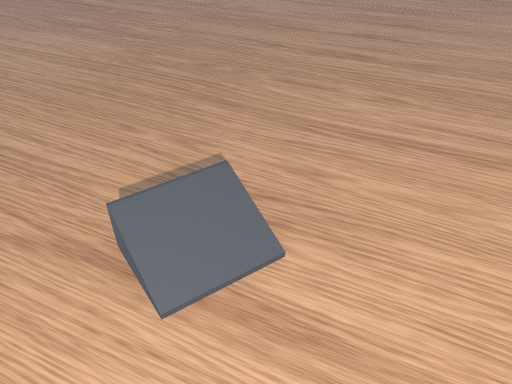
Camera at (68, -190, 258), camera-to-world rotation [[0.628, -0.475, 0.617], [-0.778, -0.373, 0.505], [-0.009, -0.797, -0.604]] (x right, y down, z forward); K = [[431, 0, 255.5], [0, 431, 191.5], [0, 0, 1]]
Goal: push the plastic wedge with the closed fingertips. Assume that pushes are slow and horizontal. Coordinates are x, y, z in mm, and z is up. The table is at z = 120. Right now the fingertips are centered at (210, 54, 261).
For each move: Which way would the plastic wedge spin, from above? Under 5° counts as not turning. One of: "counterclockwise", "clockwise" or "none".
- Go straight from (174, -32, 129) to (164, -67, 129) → none
